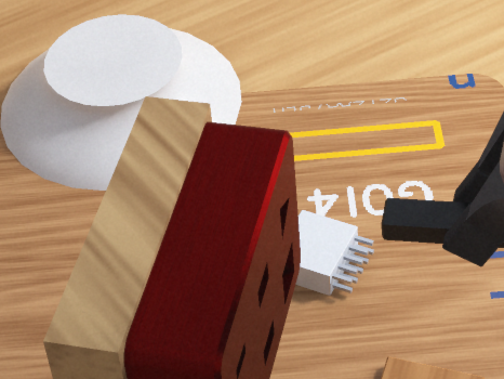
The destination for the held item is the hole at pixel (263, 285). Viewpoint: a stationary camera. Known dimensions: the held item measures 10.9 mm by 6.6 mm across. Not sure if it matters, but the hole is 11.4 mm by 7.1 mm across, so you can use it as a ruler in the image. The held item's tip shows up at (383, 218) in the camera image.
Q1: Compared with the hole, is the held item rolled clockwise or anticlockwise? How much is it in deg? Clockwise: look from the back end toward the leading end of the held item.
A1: 0°
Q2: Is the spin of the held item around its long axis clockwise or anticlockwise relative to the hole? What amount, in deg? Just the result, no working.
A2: 0°
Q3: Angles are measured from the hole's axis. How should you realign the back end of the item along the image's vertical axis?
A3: Tilt it down
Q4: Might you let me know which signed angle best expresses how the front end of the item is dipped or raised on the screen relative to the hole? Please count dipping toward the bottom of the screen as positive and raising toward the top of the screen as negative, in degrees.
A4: +3°
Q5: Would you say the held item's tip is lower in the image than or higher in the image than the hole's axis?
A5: Higher
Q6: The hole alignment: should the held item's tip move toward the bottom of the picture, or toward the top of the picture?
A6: Down
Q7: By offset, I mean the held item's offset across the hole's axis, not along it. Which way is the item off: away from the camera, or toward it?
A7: away
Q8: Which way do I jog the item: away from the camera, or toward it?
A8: toward
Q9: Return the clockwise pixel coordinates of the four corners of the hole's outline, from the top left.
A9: (267, 260), (268, 277), (259, 309), (257, 292)
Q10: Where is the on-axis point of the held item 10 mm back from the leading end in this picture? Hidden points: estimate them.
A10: (417, 220)
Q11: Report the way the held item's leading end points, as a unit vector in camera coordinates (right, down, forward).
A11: [-0.97, -0.05, 0.23]
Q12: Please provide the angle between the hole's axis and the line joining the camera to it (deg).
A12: 79
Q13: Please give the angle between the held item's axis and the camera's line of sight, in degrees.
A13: 83
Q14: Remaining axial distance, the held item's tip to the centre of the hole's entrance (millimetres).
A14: 26 mm
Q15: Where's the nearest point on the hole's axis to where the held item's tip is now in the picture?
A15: (357, 297)
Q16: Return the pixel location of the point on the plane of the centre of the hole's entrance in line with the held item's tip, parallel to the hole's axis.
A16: (297, 207)
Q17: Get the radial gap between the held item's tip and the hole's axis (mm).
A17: 44
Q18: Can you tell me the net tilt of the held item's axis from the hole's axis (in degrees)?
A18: 3
